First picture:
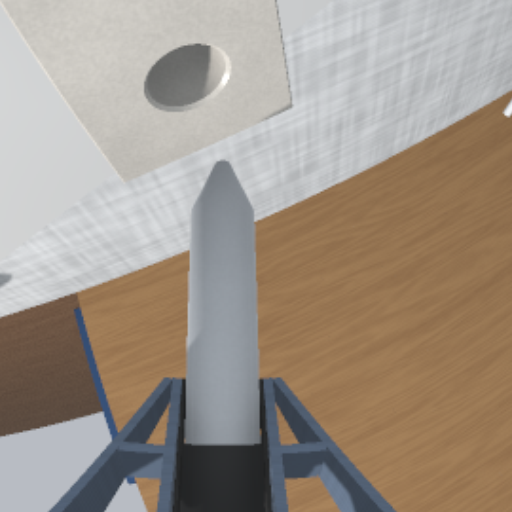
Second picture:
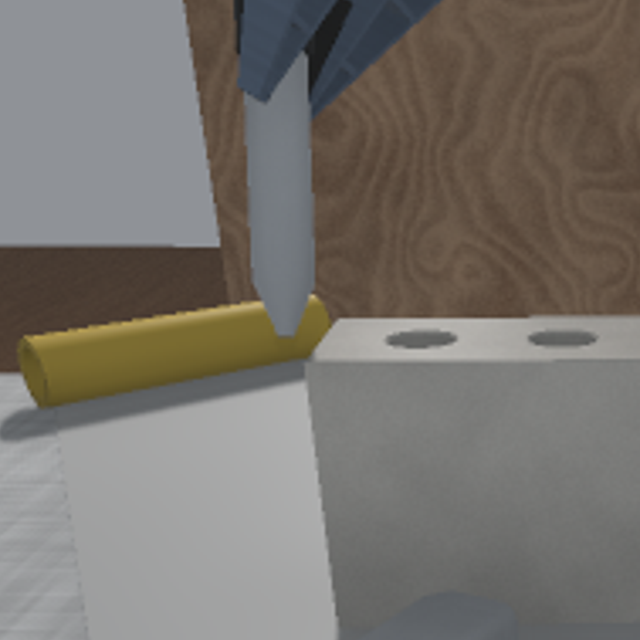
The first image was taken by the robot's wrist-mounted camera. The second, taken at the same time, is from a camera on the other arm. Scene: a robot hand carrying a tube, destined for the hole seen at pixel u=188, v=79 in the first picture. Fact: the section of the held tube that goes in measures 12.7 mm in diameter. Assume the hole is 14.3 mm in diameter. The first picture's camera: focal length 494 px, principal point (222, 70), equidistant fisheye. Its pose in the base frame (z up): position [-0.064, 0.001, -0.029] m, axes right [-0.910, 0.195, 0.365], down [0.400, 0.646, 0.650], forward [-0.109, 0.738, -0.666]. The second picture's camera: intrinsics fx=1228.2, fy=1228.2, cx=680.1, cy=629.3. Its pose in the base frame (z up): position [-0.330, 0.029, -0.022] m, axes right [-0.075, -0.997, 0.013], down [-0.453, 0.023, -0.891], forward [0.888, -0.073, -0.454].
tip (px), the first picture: (222, 164)
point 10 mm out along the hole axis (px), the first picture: (208, 121)
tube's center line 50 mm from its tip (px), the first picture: (222, 406)
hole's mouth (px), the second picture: (421, 339)
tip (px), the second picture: (286, 336)
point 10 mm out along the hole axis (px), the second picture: (417, 291)
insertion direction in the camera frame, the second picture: [-0.01, 0.89, 0.45]
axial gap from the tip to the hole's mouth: 1 mm
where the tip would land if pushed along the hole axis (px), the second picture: (286, 340)
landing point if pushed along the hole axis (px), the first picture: (221, 161)
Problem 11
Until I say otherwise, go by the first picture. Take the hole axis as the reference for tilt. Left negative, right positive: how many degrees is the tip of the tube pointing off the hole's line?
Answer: 22°
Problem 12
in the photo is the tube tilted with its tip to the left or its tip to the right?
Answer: right
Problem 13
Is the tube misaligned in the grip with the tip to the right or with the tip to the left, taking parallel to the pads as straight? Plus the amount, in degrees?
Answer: 0°
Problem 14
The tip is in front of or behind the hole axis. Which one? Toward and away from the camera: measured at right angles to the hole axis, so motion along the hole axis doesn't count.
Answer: behind
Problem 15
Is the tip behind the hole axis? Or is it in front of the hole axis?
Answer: behind
